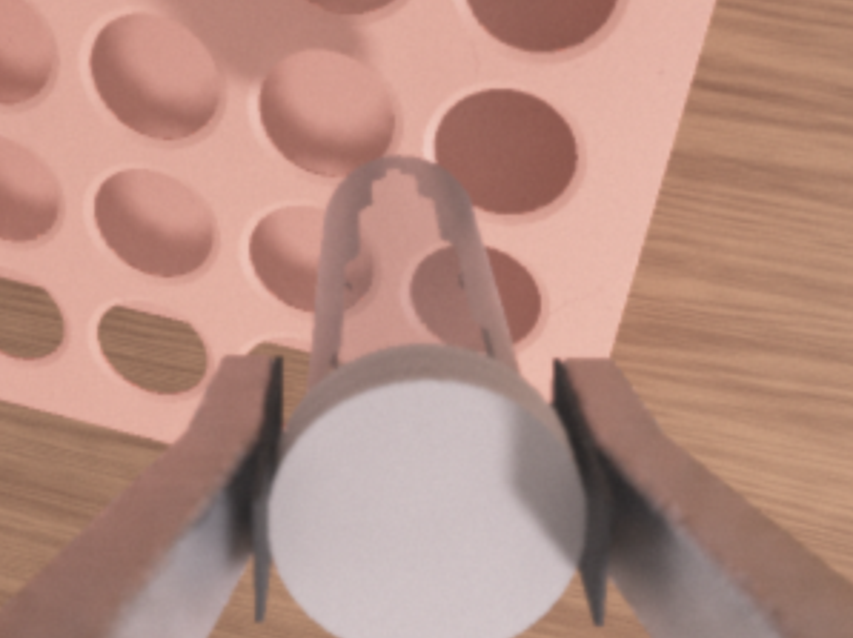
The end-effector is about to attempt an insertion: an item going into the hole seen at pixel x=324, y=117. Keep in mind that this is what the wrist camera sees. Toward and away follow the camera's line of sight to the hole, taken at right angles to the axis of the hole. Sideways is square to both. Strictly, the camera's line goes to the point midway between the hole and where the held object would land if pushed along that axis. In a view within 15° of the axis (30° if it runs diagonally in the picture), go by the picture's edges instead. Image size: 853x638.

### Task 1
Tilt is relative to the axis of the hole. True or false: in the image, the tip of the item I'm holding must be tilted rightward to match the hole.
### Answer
True

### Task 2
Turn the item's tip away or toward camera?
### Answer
toward

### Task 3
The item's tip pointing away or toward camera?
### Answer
away

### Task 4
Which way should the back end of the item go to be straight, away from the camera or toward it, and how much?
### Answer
Away from the camera, 20.4 degrees.

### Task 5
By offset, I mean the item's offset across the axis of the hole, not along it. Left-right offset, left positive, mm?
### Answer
-23 mm

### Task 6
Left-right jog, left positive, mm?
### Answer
23 mm

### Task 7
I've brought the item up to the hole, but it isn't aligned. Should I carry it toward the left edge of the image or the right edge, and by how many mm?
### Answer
The left edge, 23 mm
